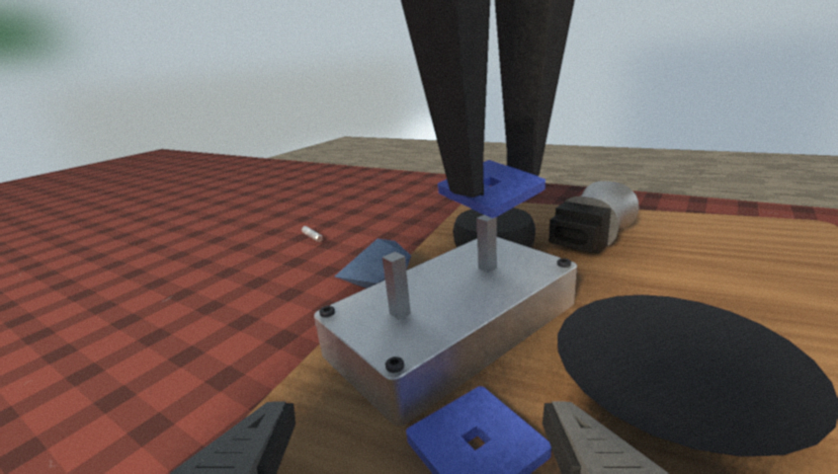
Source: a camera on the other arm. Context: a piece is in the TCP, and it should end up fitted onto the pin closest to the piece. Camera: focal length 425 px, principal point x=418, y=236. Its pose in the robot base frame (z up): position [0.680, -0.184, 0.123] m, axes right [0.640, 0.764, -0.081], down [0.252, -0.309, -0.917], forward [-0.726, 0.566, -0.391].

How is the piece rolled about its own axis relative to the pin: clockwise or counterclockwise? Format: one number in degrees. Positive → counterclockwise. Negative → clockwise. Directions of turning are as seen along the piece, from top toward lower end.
-2

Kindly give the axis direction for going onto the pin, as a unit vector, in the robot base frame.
[0.00, 0.00, -1.00]

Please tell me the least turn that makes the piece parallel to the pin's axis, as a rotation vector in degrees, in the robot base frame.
[-7, -7, 0]

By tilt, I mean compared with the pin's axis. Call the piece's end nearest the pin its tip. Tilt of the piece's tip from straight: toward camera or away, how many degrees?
Away, 10°

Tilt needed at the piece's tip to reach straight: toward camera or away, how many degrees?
Toward, 10°

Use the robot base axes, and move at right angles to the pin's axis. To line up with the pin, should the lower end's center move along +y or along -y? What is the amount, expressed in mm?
+y, 0.8 mm

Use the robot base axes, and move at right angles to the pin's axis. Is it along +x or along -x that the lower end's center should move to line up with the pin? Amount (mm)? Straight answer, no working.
-x, 3.6 mm

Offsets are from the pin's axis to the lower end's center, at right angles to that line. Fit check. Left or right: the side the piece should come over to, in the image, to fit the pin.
Left

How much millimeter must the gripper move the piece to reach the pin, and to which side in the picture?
2.2 mm to the left

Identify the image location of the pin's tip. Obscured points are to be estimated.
x=486, y=217

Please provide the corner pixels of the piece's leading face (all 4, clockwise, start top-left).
x=436, y=193, x=488, y=168, x=546, y=189, x=493, y=219

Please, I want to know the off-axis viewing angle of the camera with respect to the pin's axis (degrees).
69°

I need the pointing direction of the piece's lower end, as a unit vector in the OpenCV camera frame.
[0.09, 0.83, 0.55]

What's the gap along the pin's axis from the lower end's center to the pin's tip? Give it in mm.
14.0 mm

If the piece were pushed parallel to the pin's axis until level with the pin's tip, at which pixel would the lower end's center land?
x=491, y=219

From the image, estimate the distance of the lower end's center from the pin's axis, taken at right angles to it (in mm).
3.7 mm
